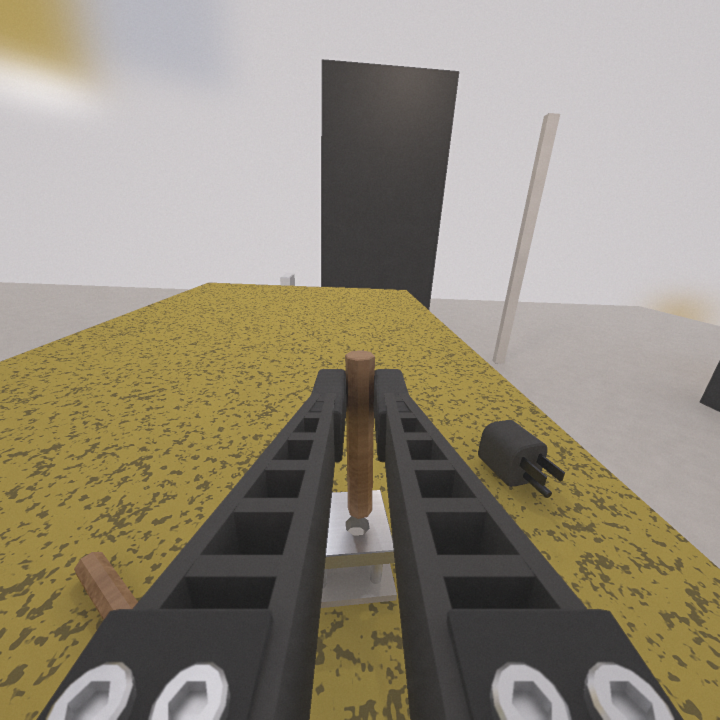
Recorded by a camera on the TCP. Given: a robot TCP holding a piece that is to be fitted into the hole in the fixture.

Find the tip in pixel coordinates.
(359, 509)
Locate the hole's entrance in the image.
(357, 525)
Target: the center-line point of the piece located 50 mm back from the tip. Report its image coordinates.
(359, 403)
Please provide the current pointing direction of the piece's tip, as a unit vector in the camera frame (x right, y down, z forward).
[0.00, 0.94, 0.34]
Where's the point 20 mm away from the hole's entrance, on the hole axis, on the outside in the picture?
(359, 487)
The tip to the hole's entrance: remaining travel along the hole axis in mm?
6 mm
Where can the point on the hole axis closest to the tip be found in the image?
(358, 514)
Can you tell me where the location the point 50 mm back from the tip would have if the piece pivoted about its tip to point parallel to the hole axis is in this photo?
(366, 405)
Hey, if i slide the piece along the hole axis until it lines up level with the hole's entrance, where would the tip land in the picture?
(359, 520)
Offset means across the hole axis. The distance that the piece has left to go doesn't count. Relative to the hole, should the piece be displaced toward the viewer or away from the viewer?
Toward the viewer
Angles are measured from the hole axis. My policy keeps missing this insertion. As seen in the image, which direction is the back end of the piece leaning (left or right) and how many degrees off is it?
Left, 2.8 degrees
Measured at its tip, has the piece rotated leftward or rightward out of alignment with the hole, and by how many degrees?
Rightward, 2.8°
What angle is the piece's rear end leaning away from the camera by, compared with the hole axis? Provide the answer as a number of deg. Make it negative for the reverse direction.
1.2
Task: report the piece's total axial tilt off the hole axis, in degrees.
3.0°
